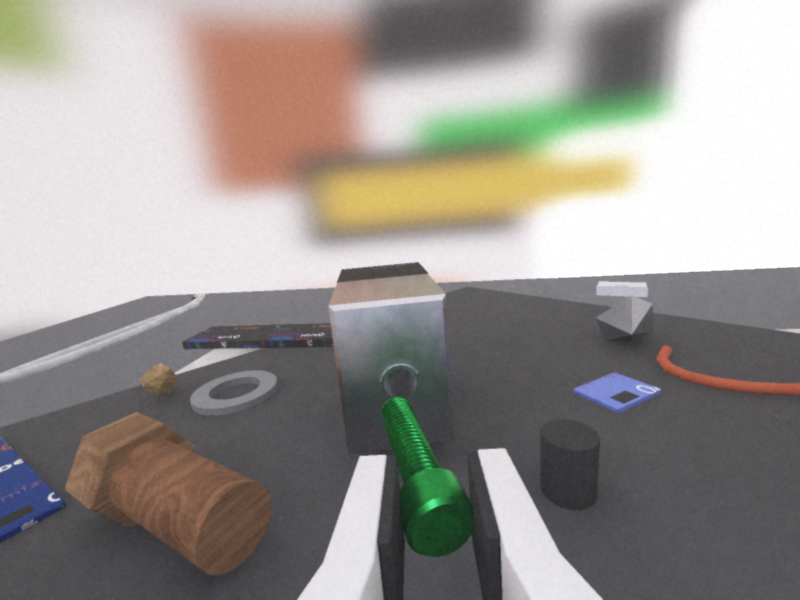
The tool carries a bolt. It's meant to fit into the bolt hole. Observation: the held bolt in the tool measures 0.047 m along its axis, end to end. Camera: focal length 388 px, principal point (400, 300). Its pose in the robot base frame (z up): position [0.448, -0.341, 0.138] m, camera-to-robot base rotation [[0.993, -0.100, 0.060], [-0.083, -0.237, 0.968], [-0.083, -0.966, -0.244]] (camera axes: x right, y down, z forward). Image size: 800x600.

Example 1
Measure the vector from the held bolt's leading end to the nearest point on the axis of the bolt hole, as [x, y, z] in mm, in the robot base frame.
[2.7, 0.0, 3.0]

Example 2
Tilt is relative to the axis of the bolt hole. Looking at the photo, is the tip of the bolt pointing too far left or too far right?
It's pointing too far left.

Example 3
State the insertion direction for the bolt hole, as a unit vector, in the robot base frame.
[0.00, 1.00, 0.00]

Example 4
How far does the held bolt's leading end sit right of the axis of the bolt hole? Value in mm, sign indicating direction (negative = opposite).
-2.9

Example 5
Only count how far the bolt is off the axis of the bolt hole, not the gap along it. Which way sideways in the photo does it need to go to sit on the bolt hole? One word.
right

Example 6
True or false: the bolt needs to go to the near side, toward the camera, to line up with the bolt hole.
True

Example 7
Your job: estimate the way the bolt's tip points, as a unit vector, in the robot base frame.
[-0.13, 0.99, 0.05]

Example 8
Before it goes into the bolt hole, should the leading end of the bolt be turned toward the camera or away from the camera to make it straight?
away

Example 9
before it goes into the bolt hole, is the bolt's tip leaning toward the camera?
yes
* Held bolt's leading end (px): (396, 410)
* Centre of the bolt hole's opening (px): (400, 383)
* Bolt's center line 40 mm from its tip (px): (433, 506)
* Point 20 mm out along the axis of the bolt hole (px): (406, 413)
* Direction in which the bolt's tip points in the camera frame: [-0.22, -0.27, 0.94]
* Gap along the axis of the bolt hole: 12.0 mm
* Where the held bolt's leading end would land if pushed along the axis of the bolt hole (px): (393, 392)
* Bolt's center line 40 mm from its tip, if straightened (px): (409, 503)
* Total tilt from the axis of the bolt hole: 8°
